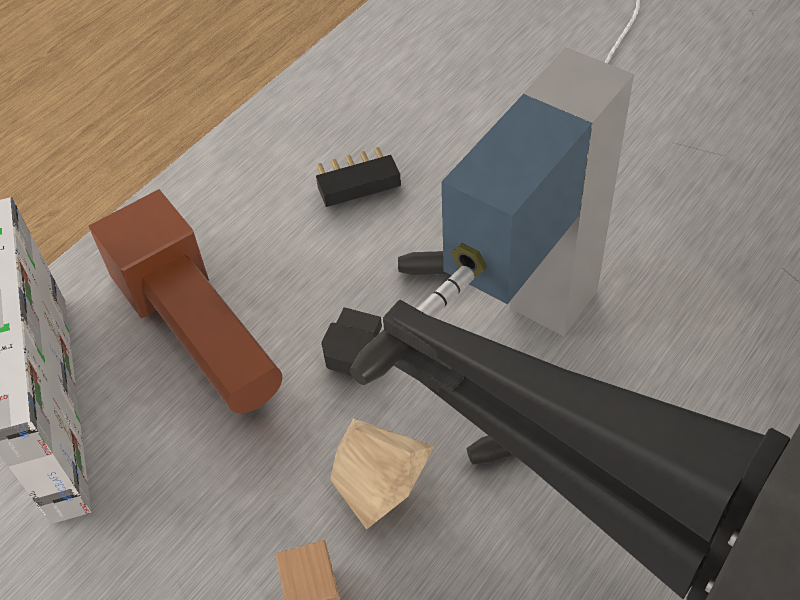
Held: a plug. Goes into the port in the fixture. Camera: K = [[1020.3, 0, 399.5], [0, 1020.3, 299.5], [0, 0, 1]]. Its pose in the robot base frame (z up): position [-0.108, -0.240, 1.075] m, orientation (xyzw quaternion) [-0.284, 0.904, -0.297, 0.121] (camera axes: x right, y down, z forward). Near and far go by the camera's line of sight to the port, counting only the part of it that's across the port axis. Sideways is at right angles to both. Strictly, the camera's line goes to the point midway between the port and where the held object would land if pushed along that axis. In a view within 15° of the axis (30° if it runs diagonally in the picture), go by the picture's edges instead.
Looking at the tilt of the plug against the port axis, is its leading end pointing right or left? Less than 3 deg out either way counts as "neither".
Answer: right
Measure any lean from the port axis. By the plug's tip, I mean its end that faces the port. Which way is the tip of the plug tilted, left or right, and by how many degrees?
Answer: Right, 5.2 degrees
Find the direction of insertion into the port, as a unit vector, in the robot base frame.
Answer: [0.00, -1.00, 0.00]
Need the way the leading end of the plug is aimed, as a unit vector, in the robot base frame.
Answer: [-0.08, -1.00, -0.04]
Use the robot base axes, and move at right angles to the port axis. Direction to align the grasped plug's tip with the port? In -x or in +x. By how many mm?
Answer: +x, 3.1 mm
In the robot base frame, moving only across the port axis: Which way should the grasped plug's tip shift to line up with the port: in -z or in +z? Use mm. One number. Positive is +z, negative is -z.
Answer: -0.3
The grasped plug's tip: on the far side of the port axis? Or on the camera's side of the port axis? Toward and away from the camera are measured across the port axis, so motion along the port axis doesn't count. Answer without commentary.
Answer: camera's side
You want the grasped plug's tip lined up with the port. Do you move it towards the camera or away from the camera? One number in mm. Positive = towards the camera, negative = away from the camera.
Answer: -1.5
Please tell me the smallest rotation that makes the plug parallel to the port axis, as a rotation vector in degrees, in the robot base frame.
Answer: [-2, 0, 5]
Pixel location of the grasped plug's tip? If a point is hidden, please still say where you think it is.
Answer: (469, 271)
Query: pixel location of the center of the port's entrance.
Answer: (467, 262)
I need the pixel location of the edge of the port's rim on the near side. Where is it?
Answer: (470, 258)
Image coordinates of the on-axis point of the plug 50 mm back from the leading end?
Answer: (377, 358)
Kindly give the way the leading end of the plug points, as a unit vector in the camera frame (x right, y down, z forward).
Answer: [0.65, -0.60, 0.46]
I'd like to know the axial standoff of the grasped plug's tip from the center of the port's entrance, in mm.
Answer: 3.5 mm
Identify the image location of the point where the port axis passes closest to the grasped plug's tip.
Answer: (461, 268)
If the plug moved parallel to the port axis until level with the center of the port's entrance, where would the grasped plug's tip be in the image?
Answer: (474, 265)
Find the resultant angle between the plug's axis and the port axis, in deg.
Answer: 5.2 deg
